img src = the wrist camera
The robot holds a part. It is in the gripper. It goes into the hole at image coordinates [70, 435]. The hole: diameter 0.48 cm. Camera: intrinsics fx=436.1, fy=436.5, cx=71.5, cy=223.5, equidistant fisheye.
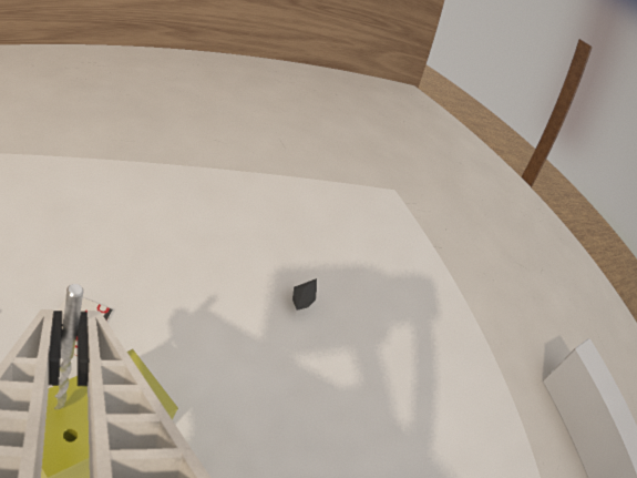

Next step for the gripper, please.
Swing the part's tail end 3° to the left, pivoting on its leading end. Move the part 0.38 cm to the right and 0.97 cm nearer to the camera. Then slide it straight in.

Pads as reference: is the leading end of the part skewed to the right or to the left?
Left

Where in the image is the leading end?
[59, 406]

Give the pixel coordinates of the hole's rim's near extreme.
[70, 441]

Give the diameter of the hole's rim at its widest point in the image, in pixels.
14

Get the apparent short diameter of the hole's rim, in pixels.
13

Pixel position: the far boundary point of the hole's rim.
[70, 428]

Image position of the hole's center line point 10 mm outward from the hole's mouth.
[70, 423]

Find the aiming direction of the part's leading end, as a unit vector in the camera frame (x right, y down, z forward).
[-0.08, 0.75, 0.66]

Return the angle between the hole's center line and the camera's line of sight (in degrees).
22

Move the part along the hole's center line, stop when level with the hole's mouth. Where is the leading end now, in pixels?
[59, 409]
